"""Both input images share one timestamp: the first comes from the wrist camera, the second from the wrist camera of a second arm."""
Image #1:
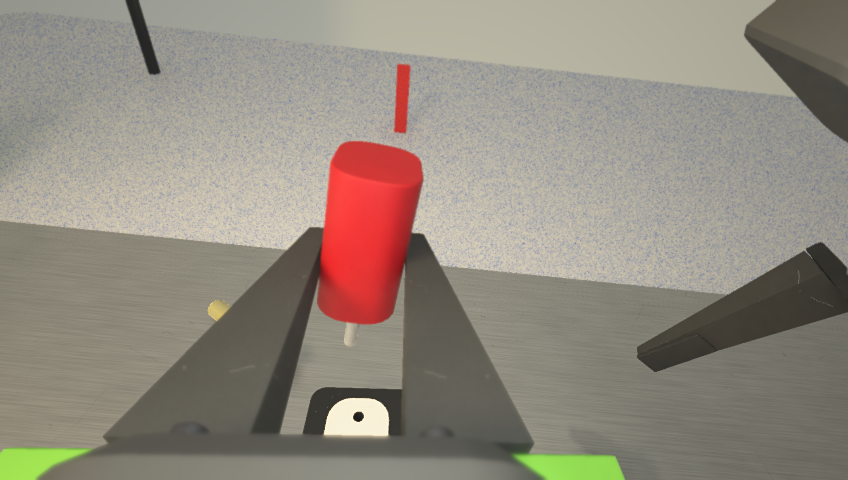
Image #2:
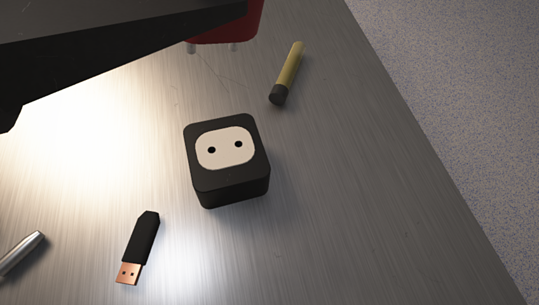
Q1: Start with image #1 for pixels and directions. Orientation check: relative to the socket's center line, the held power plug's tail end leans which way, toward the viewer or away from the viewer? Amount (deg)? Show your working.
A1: If it were straight, the held power plug would be seen about 41° from end-on
It's seen about 48° from end-on
Its tail end leans 48 - 41 = 7° away from the viewer, so its bottom points toward the viewer
Answer: Away, 7°
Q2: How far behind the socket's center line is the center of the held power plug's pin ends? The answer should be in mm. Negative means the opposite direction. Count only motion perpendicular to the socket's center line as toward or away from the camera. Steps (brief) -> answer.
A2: Image #1: bottom at [353, 324], socket at [356, 435]
Image #2: bottom at [212, 50], socket at [225, 146]
Let g be the gap along the axis, d the offset away from image #1's camera, and s the offset to the right in image #1
s ≈ 0.1 mm
In image #1 it looks 36.7 mm out along the axis: 0.44 g + 0.9 d = 36.7
In image #2 it looks 0.6 mm across the axis (right is positive): 0.97 d + 0.24 s = 0.6
Solving: g = 82.2 mm, d = 0.6 mm
Answer: +0.6
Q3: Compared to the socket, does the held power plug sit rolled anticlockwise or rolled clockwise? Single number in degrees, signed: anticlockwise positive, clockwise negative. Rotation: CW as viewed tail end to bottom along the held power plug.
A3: 0
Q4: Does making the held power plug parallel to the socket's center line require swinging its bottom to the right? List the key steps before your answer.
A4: Bottom at [353, 324]
50 mm back along its center line: [372, 201]
If it were straight, that would be at [349, 209]
The difference has a component of 23.8 px to the right
At about 3.39 px/mm, that's 23.8 / 3.39 = 7.0 mm
Its tail end leans asin(7.0 / 50) = 8° that way, so its bottom points to the left
Answer: Yes
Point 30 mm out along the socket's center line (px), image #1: [355, 402]
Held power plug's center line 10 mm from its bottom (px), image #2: [213, 32]
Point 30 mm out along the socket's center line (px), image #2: [221, 120]
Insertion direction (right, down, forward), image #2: [-0.06, 0.51, 0.86]
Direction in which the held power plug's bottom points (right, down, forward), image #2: [-0.21, 0.43, 0.88]
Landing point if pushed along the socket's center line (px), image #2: [226, 146]
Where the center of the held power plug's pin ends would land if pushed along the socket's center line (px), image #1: [356, 433]
